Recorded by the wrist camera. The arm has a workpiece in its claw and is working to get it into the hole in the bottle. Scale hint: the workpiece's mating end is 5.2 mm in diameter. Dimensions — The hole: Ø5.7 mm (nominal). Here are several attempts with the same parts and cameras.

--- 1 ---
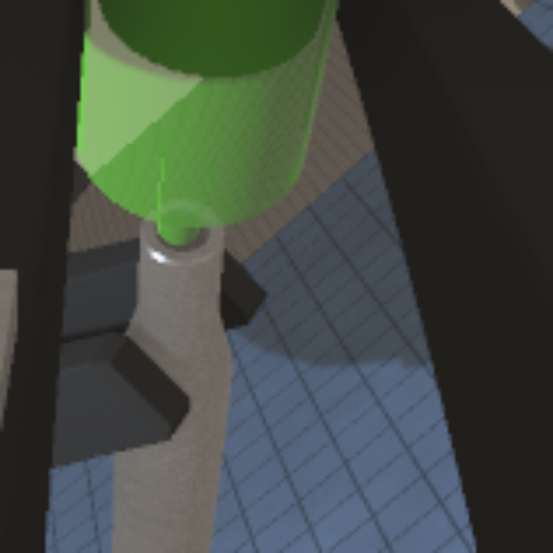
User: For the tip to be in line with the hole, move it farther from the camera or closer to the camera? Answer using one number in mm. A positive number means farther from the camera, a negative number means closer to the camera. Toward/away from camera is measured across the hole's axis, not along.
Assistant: +1.4

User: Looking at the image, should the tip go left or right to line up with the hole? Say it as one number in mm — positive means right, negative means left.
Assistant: +0.5

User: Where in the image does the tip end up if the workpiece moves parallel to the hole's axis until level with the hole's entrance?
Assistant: (177, 240)

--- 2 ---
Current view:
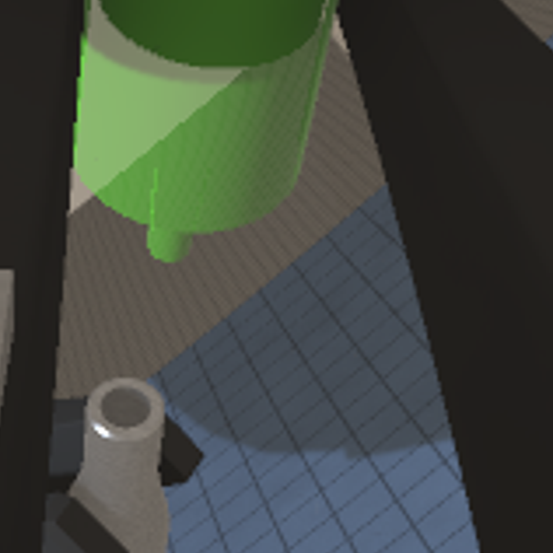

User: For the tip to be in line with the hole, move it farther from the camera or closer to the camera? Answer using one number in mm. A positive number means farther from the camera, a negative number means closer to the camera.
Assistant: -2.4

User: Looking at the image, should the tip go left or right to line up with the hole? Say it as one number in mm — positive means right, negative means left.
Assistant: -2.9

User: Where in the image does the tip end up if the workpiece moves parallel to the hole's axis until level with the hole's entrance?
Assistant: (153, 391)

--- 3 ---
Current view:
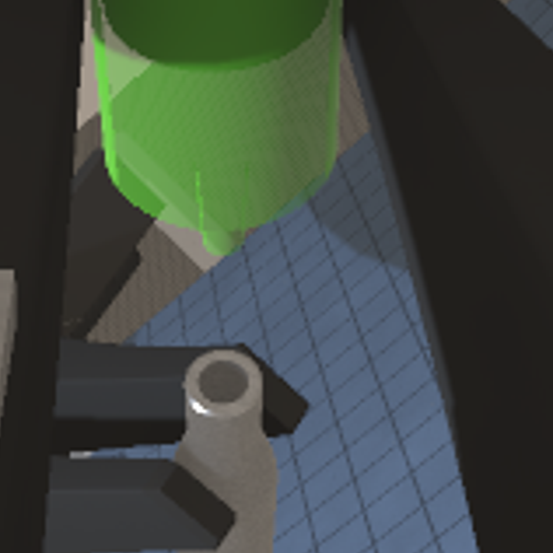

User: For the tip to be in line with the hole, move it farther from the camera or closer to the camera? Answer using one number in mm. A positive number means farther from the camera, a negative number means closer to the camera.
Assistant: -3.9

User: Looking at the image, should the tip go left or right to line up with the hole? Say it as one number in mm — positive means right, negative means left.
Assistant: -0.2

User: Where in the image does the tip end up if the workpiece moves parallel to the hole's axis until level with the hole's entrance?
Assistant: (225, 351)

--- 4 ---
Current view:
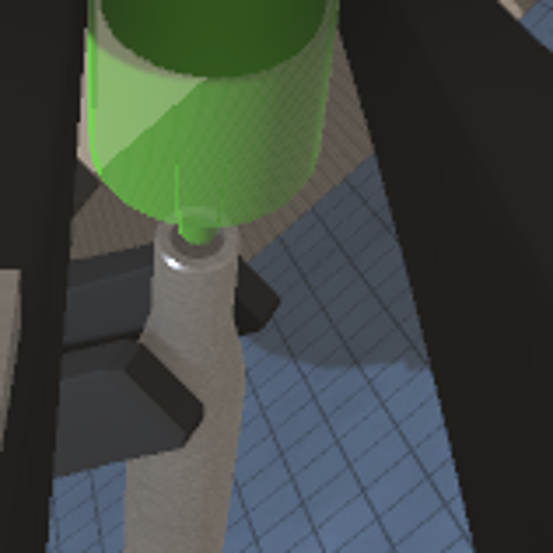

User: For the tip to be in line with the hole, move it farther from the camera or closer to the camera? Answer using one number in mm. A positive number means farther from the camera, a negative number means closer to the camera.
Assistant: 0.0

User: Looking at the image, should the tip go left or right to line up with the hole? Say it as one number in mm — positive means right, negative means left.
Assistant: 0.0

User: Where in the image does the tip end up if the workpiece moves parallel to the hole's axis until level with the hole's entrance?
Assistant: (197, 236)

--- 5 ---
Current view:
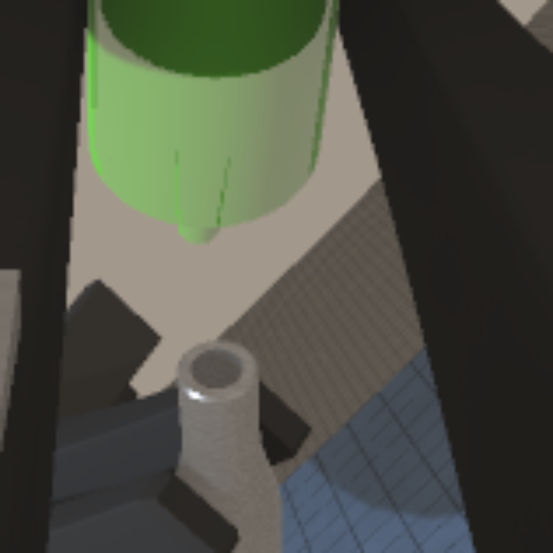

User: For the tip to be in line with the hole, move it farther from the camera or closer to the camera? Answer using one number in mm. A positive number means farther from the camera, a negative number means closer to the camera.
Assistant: -3.7

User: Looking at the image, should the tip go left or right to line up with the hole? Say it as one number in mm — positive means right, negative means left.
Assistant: +0.9

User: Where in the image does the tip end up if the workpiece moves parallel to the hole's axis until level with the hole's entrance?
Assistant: (206, 343)

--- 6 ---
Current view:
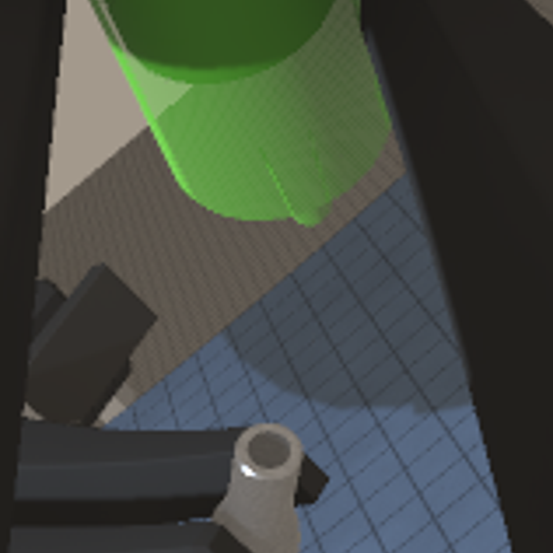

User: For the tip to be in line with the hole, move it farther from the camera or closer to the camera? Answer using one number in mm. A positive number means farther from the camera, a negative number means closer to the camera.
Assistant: +2.1

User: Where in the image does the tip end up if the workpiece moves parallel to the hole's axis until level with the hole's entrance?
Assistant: (269, 463)

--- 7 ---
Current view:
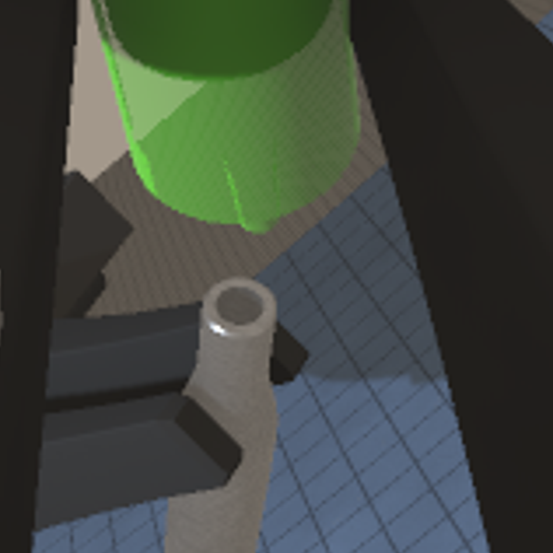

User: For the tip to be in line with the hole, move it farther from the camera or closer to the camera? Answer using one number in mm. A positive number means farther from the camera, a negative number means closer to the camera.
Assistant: +6.8

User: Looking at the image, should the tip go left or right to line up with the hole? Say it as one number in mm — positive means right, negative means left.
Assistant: -1.1

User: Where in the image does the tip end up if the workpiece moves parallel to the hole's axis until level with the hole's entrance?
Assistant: (243, 354)

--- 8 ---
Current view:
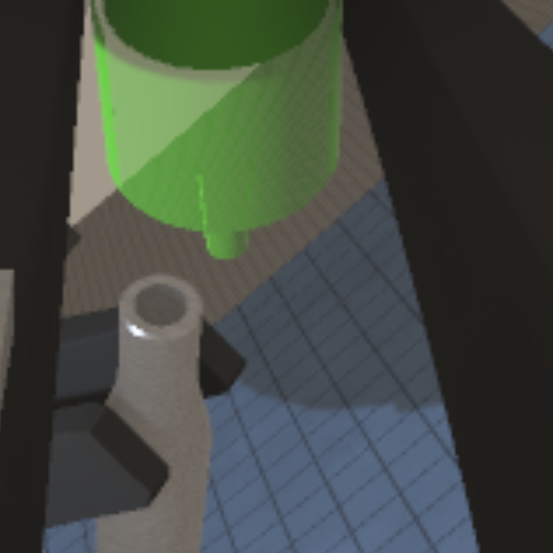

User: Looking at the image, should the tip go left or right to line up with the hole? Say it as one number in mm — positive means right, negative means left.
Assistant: -6.3

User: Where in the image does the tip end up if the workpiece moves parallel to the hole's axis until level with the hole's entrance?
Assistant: (221, 304)
